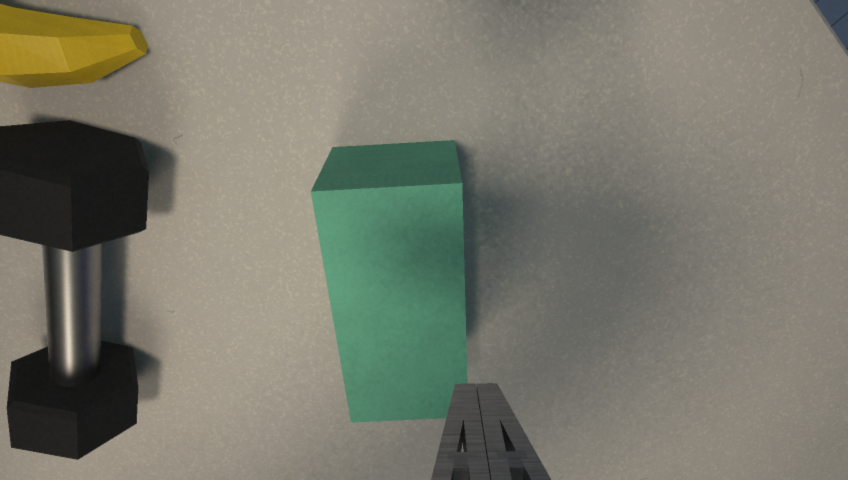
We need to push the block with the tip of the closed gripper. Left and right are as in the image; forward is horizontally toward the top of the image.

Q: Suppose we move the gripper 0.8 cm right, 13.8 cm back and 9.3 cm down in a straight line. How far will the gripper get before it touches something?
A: All the way
